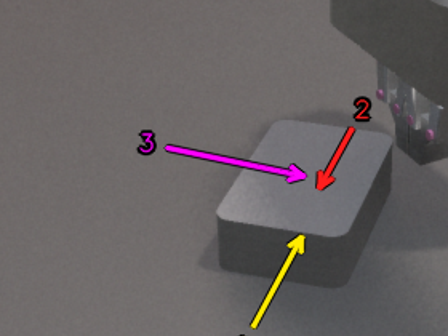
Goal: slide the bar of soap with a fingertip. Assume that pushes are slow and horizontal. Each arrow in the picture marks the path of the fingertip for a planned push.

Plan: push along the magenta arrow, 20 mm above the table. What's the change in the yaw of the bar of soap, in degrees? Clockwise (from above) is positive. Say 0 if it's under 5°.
11
